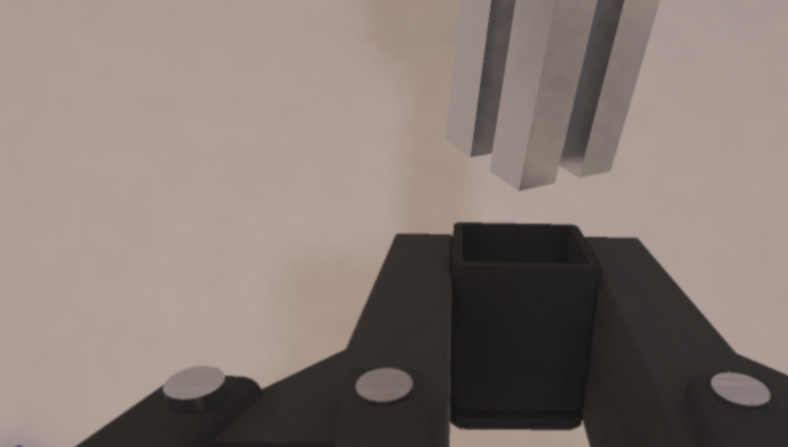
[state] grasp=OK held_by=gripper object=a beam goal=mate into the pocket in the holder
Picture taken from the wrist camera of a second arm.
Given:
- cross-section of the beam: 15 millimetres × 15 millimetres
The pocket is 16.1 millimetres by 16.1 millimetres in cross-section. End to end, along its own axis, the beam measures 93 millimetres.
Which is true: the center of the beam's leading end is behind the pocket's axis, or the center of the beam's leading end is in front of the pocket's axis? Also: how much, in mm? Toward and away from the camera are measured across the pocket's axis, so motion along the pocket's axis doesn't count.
in front, 1.7 mm
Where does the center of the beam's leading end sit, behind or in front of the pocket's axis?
in front
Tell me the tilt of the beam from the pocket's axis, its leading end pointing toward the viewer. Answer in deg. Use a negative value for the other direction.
-12.2
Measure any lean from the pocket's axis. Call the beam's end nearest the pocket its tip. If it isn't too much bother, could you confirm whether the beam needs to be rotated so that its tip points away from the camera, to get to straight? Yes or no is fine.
No
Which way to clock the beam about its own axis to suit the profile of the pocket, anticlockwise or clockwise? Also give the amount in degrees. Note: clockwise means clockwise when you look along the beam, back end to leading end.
clockwise, 35.3°
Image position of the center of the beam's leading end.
(527, 155)
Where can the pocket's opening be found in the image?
(521, 242)
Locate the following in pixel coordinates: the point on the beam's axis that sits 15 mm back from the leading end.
(552, 27)
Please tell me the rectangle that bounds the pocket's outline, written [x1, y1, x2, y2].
[462, 224, 590, 264]
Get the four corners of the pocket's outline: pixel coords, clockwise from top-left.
(462, 224), (569, 226), (590, 264), (462, 261)
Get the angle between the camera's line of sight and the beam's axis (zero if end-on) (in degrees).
68.0°
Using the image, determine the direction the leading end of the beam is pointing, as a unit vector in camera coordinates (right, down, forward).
[-0.13, 0.78, 0.61]
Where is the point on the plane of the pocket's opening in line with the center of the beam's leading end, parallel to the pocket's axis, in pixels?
(521, 246)
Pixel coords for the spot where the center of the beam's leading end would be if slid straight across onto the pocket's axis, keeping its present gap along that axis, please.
(526, 152)
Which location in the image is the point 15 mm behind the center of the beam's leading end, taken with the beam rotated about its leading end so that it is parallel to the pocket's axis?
(535, 22)
